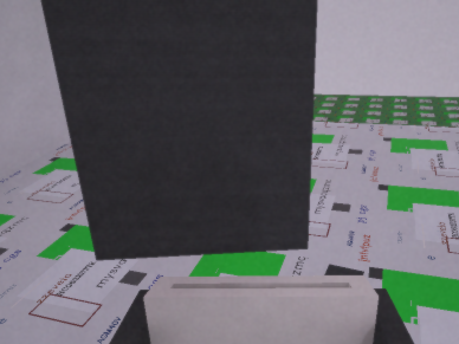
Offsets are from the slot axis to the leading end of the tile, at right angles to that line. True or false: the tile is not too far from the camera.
True
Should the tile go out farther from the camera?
Yes
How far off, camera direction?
10 mm too close to the camera.
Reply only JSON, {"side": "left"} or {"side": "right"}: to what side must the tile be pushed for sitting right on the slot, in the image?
{"side": "right"}
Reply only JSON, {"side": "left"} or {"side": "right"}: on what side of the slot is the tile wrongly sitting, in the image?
{"side": "left"}
